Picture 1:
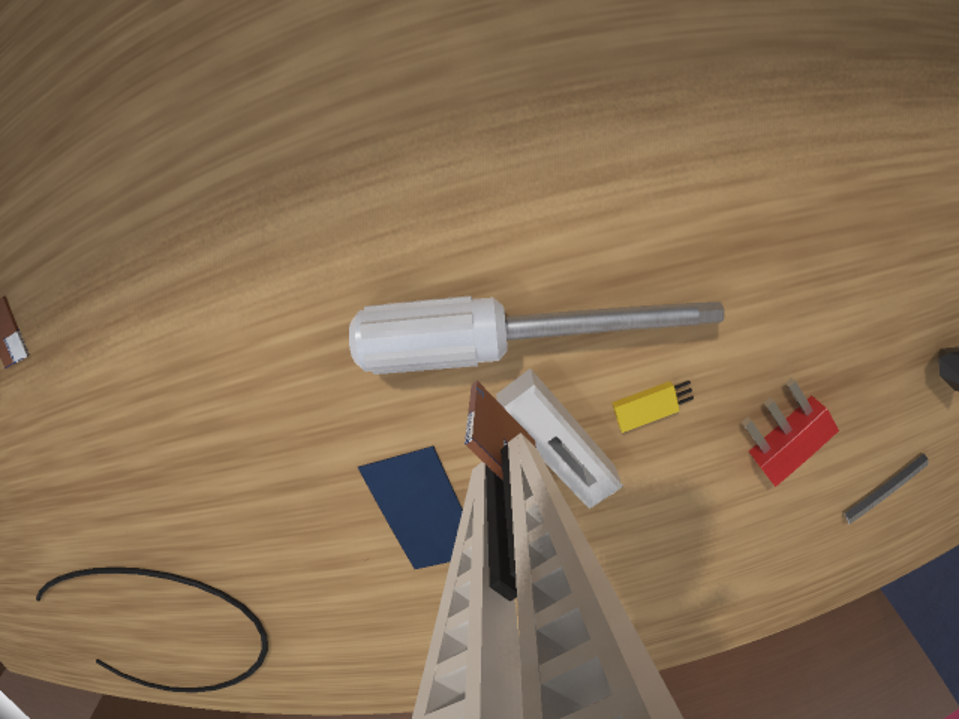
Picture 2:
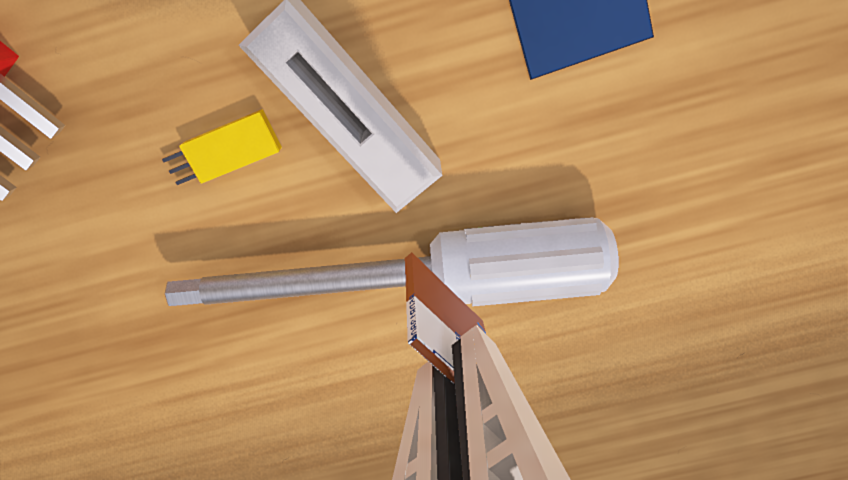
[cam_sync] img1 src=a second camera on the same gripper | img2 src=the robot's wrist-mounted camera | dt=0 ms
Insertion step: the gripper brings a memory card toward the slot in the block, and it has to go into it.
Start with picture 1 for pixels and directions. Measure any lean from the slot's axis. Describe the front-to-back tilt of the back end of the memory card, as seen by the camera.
Leaning toward the camera
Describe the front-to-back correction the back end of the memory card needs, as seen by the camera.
Leaning away from the camera
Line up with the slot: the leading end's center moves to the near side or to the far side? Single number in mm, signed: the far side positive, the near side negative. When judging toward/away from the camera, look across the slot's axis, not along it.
41.4
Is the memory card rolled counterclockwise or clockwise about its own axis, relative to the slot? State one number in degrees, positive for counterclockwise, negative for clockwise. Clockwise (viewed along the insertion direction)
2
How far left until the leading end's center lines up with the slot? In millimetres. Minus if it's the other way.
-17.8
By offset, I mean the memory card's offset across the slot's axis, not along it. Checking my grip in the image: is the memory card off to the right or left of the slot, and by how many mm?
Left, 17.8 mm
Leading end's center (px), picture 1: [504, 413]
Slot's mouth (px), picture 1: [573, 463]
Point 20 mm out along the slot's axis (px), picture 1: [582, 496]
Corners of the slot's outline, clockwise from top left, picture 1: [547, 443], [556, 436], [597, 481], [588, 487]
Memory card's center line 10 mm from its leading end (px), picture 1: [504, 430]
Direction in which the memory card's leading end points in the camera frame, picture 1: [0.03, -0.35, 0.94]
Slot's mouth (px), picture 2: [329, 99]
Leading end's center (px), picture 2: [444, 289]
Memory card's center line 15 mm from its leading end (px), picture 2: [450, 327]
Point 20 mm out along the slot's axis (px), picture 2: [318, 118]
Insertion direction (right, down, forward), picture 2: [-0.02, -0.41, 0.91]
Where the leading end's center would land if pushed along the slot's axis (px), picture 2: [439, 235]
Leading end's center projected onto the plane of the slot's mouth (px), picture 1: [500, 369]
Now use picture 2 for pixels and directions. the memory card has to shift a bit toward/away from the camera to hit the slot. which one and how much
toward, 32.3 mm
